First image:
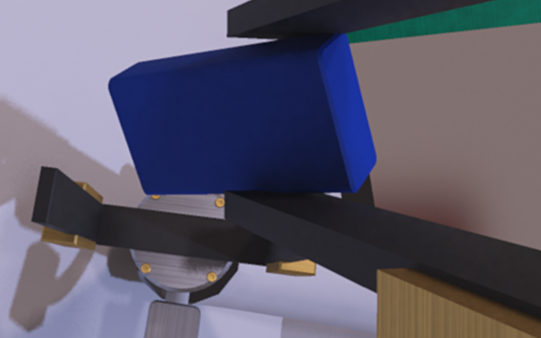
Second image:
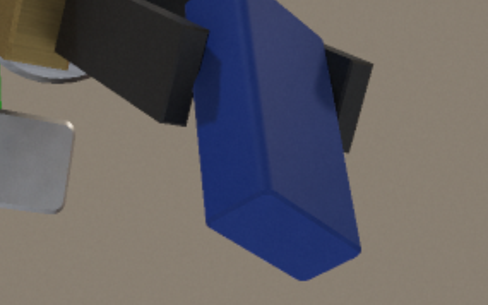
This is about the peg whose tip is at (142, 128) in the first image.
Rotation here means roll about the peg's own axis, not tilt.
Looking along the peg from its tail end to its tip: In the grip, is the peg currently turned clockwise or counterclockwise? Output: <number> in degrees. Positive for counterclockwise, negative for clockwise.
23.7
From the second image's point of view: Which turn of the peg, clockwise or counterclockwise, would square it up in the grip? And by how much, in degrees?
counterclockwise, 23.7 degrees
